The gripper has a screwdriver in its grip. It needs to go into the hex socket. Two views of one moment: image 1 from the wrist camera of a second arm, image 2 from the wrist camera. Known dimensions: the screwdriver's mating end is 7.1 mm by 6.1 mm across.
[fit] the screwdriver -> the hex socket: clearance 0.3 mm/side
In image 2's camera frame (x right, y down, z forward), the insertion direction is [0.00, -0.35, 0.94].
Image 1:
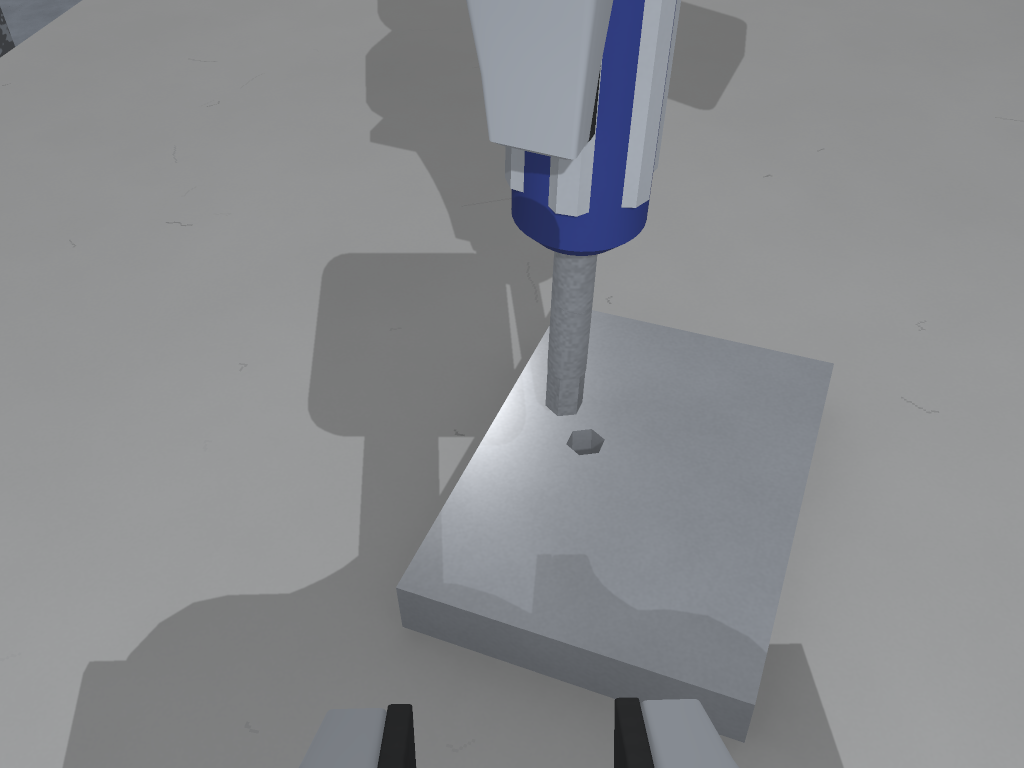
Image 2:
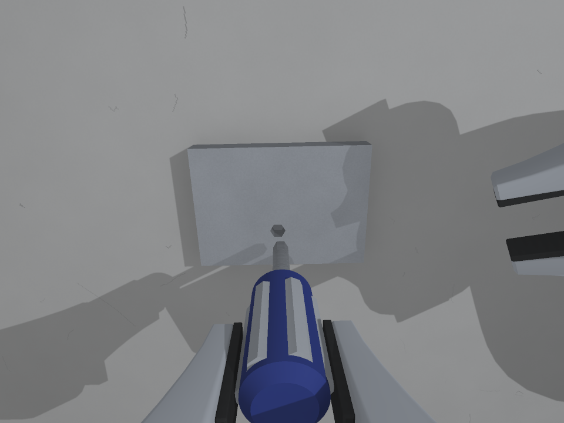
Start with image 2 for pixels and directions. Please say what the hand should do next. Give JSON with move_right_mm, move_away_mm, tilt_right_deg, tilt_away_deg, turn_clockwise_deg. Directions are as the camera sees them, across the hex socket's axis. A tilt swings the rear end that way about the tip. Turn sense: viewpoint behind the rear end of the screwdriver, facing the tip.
{"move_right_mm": -1.5, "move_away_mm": -4.1, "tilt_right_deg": -1, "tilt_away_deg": 3, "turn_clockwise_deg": 0}

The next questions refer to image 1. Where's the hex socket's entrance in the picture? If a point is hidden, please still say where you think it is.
[585, 441]

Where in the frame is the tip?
[563, 405]

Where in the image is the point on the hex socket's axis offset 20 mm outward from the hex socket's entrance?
[588, 364]

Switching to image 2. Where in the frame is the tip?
[280, 246]

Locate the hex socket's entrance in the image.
[277, 230]

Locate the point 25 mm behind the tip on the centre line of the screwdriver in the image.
[281, 271]

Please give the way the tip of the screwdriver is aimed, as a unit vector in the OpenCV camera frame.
[-0.01, -0.30, 0.95]

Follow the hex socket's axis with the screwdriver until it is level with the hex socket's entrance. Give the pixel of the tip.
[280, 238]

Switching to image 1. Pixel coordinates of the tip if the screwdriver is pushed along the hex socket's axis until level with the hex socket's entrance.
[563, 441]

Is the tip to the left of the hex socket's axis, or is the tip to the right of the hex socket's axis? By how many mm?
4.4 mm left

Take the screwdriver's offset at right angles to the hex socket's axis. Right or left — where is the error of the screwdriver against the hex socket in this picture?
Left

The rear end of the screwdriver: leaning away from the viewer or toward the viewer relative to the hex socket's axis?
toward

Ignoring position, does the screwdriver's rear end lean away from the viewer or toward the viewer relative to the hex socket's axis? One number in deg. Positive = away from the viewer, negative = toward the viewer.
-2
